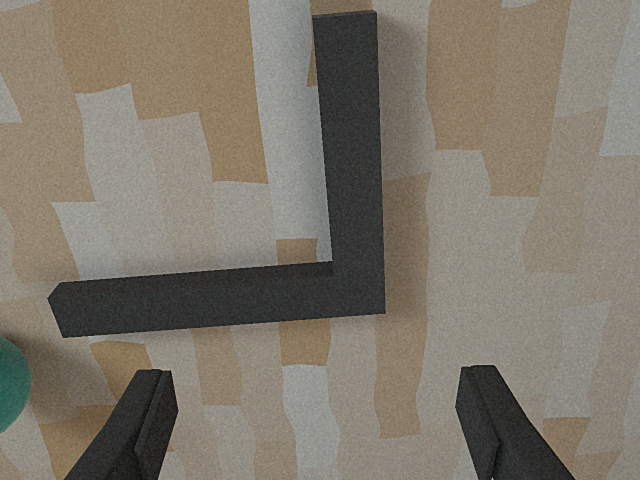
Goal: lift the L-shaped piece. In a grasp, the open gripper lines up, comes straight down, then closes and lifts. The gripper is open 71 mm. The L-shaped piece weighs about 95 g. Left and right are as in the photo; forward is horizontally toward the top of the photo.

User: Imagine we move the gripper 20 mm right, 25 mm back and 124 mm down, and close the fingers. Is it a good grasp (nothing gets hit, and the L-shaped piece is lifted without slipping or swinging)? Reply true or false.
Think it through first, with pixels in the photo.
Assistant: Open fingertips: (282, 243) and (428, 242)
Their height above the table: 10 mm
Way in: clear.
The fingers overlap it by 5 mm from their tips.
Width at the pads: 25 mm
Once gripped, the pads press on it head-on.
Weight: about 95 g
Center of mass: (270, 243), 42 mm horizontally from the middle of where it's gripped
The pads can hold that.
Answer: true

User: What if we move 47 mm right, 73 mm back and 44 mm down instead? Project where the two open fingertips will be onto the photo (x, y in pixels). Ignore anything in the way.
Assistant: (347, 447) and (527, 445)

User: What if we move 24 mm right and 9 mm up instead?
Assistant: (270, 418) and (570, 414)

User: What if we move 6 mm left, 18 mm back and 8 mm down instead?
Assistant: (170, 419) and (423, 416)

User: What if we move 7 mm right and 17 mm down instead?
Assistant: (214, 347) and (468, 343)
